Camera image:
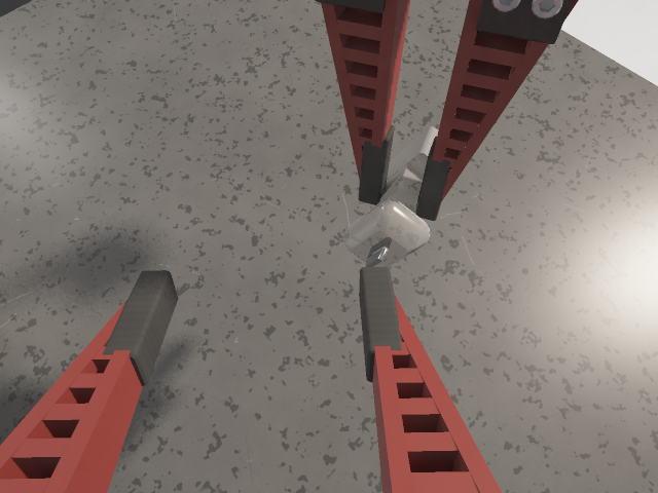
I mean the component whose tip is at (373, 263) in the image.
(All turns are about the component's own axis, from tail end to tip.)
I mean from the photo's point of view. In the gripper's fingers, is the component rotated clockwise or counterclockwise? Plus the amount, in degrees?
clockwise, 32 degrees
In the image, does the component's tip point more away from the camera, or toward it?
toward
